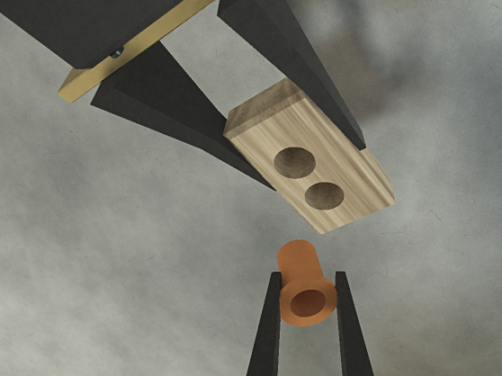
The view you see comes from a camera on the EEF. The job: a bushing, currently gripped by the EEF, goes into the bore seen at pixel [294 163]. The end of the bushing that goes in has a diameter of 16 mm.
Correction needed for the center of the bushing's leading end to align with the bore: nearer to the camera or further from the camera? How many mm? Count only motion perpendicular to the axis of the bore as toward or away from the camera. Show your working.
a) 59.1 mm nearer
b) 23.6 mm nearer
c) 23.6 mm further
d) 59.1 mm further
Leading end at (296, 255), bore at (294, 163)
Gap along the axis ≈ 28.4 mm
Pushed straight in, it lands at (297, 202)
Its miss has a component of 39.0 px further from the camera
Scale that way ≈ 1.65 px/mm
Offset = 39.0 / 1.65 = 23.6 mm
Answer: b
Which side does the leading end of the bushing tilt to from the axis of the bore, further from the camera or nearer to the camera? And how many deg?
12° further
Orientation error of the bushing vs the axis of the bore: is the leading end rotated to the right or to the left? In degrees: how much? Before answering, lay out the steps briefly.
Leading end at (296, 255)
20 mm back along its center line: (306, 295)
If it were straight, that would be at (295, 303)
The difference has a component of 10.6 px to the right
At about 2.81 px/mm, that's 10.6 / 2.81 = 3.8 mm
Its rear end leans asin(3.8 / 20) = 11° that way, so its leading end points to the left
Answer: 11° left
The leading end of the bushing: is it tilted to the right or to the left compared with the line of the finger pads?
Left
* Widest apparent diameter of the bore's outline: 42 px
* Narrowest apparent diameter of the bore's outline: 32 px
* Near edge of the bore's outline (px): (295, 146)
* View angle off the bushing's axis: 43°
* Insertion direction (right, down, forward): [0.02, -0.56, 0.83]
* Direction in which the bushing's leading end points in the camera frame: [-0.18, -0.38, 0.91]
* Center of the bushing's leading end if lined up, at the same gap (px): (292, 214)
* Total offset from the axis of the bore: 23.8 mm
